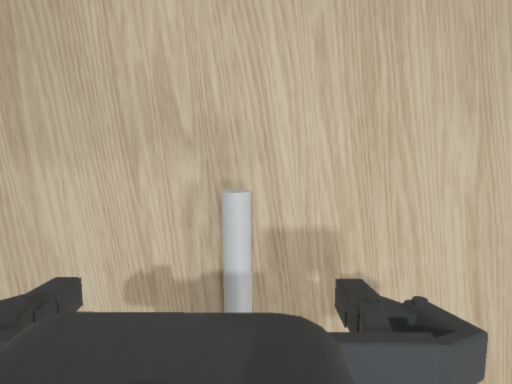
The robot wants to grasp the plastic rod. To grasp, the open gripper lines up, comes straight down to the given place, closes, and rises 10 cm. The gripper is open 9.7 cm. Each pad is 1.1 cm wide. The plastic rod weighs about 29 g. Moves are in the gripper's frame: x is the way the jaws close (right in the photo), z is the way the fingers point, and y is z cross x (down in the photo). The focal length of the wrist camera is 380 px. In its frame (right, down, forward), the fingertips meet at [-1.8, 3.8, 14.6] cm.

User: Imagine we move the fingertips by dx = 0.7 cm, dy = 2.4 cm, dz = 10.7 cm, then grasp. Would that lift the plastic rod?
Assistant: Yes.

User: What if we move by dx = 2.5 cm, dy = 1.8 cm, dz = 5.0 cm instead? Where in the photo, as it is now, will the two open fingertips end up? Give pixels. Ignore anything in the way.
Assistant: [177, 287] and [363, 288]

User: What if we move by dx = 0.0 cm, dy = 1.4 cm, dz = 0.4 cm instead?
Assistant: [88, 322] and [332, 323]

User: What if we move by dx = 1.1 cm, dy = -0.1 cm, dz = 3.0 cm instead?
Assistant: [135, 264] and [346, 265]
